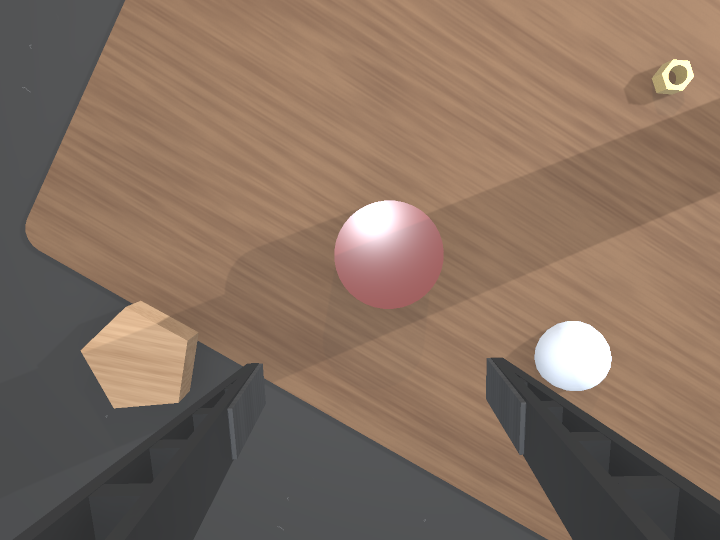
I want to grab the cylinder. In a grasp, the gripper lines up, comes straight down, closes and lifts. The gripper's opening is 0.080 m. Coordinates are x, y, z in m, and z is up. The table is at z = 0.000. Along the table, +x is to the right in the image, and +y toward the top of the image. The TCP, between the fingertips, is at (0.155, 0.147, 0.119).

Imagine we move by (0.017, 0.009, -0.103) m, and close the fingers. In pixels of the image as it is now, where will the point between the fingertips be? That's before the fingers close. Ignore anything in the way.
(399, 292)

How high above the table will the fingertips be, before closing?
0.016 m

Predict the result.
It slips out as the fingers close.

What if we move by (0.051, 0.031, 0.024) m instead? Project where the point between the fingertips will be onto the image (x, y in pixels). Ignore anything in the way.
(555, 318)

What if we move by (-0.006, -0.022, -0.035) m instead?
(358, 392)

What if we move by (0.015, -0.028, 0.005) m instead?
(415, 460)

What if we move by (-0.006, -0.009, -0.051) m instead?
(359, 353)

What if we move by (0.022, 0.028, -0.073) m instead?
(414, 270)

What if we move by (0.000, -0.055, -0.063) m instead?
(371, 425)

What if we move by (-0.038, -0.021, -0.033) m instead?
(290, 391)

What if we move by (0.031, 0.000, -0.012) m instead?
(453, 368)
